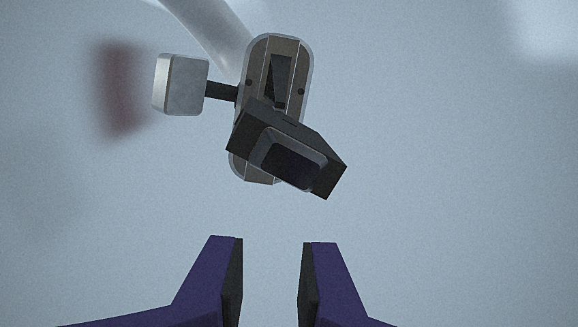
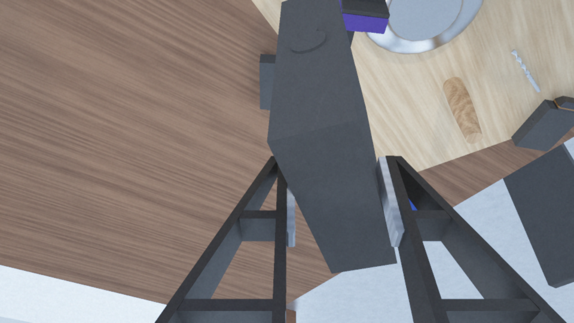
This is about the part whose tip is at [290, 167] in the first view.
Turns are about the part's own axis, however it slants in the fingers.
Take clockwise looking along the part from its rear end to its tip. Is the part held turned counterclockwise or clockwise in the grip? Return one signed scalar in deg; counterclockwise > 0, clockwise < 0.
19
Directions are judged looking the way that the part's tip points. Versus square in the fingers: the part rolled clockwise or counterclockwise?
counterclockwise
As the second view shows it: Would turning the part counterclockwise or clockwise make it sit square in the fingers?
clockwise
